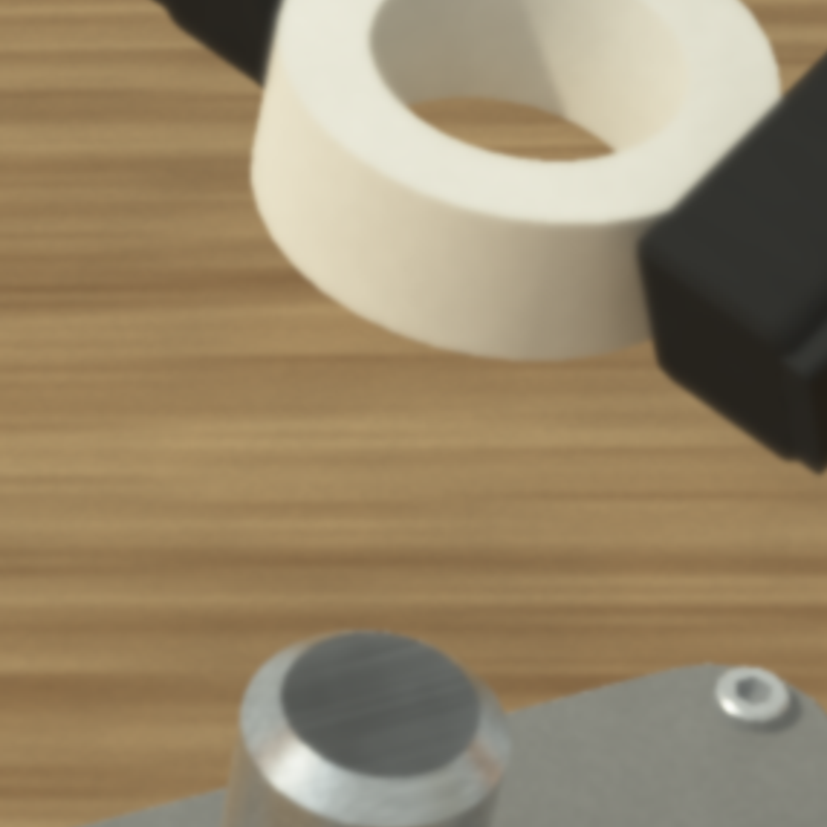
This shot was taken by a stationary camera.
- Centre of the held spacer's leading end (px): (493, 198)
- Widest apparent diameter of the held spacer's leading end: 491 px
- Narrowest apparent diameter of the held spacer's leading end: 312 px
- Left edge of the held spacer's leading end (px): (254, 149)
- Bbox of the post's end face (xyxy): [280, 631, 479, 778]
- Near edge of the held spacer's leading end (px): (460, 356)
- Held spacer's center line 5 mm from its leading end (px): (512, 122)
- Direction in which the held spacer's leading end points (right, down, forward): [-0.05, 0.65, 0.76]
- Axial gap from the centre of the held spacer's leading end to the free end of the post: 37.8 mm
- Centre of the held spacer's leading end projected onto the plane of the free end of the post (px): (388, 696)
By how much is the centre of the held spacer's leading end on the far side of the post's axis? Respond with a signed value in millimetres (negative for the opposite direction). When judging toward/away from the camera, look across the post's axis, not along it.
0.7
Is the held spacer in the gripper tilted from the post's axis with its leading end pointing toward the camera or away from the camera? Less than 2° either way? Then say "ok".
ok
